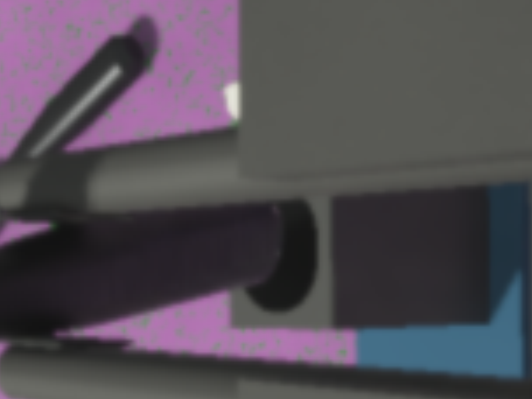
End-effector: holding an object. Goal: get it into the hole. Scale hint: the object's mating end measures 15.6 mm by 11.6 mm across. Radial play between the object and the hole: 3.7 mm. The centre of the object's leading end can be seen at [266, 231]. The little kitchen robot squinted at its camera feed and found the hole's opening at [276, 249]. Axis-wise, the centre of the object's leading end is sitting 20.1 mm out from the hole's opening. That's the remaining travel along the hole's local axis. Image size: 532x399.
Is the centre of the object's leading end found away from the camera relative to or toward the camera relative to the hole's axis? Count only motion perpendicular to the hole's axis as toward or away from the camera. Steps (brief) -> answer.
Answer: Leading end at [266, 231], hole at [276, 249]
Gap along the axis ≈ 20.1 mm
Pushed straight in, it lands at [346, 234]
Its miss has a component of 69.1 px toward the camera
Scale that way ≈ 4.49 px/mm
Offset = 69.1 / 4.49 = 15.4 mm
=> toward
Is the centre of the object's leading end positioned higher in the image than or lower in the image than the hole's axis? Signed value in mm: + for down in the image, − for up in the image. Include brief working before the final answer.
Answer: Leading end at [266, 231], hole at [276, 249]
Gap along the axis ≈ 20.1 mm
Pushed straight in, it lands at [346, 234]
Its miss has a component of 18.0 px up in the image
Scale that way ≈ 5.74 px/mm
Offset = 18.0 / 5.74 = 3.1 mm
=> -3.1
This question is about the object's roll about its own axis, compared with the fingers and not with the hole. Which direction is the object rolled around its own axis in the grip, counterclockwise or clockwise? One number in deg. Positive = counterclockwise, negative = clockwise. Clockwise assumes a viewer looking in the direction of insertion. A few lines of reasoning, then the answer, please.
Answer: Across its leading end, its midline runs from [266, 202] to [266, 259]
Square in the fingers, that would run from [262, 202] to [269, 259]
So it's rolled about 9° clockwise
=> -9
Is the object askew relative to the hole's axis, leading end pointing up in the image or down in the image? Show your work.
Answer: Leading end at [266, 231]
30 mm back along its center line: [125, 263]
If it were straight, that would be at [123, 225]
The difference has a component of 38.3 px down in the image
At about 6.99 px/mm, that's 38.3 / 6.99 = 5.5 mm
Its back end leans asin(5.5 / 30) = 11° that way, so its leading end points up in the image
=> up
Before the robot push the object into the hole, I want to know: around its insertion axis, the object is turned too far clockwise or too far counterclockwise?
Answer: Too far clockwise
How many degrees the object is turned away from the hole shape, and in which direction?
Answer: 10° clockwise
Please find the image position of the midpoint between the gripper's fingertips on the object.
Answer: [23, 279]
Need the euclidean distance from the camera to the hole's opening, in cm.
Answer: 21.5 cm
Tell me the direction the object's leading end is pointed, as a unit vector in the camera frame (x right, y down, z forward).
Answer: [0.78, -0.18, 0.60]
